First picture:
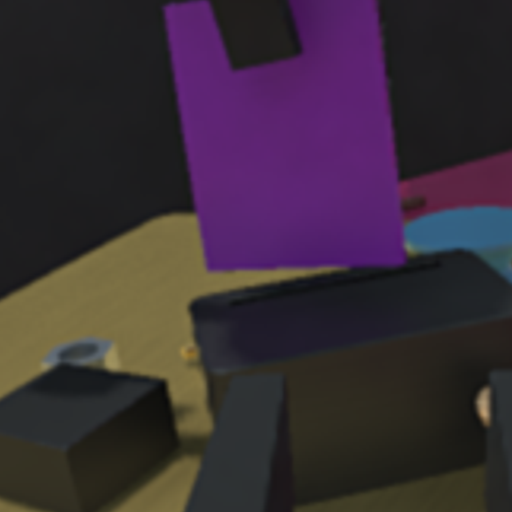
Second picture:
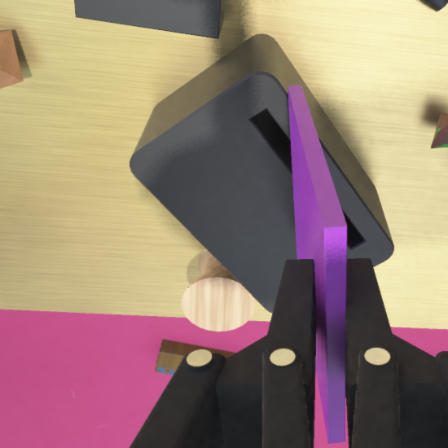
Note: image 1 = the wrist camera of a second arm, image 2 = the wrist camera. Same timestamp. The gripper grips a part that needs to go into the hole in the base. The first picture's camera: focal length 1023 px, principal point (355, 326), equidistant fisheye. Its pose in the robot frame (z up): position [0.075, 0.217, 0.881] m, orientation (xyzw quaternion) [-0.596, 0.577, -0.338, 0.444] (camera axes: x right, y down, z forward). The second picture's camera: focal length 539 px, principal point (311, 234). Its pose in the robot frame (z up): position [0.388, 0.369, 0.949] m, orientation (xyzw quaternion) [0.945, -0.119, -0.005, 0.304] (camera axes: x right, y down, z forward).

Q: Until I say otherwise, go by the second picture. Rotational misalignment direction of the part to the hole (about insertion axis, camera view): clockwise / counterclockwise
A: clockwise
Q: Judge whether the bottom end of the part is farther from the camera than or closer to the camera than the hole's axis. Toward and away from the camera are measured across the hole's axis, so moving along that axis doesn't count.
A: Closer
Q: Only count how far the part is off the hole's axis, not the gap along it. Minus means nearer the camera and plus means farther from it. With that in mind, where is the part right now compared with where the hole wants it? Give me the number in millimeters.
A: -8 mm
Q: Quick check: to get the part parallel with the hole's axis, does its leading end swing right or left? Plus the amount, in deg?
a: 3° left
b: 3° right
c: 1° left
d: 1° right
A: b
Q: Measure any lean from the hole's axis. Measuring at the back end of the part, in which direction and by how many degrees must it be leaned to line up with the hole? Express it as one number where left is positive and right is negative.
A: +3°
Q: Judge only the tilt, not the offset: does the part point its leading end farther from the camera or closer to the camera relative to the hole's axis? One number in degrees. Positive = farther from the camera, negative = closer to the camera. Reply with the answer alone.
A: 2
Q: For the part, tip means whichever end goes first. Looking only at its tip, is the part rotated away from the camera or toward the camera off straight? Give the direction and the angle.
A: Away from the camera, 2°
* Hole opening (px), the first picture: (335, 282)
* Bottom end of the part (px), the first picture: (303, 266)
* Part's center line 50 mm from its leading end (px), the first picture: (281, 108)
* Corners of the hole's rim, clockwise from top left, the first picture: (228, 298), (435, 260), (441, 266), (230, 305)
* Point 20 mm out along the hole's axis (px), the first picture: (328, 222)
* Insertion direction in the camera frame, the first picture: [0.11, 0.92, 0.38]
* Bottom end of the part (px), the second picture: (298, 177)
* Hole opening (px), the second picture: (312, 185)
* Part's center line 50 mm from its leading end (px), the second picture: (316, 258)
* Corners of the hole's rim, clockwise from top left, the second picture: (250, 119), (266, 109), (364, 241), (350, 248)
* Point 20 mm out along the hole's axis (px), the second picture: (316, 214)
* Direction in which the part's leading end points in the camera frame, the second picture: [-0.12, -0.54, 0.83]
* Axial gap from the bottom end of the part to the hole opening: 0.7 cm
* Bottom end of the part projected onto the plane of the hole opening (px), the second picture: (297, 167)
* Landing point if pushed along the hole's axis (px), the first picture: (306, 288)
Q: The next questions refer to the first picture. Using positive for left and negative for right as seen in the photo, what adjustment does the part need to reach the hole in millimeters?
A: -9 mm
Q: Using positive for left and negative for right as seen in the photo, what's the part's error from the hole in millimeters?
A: +9 mm
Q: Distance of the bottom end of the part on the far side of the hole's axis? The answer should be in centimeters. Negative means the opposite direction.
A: -0.2
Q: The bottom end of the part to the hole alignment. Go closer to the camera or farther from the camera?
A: Farther
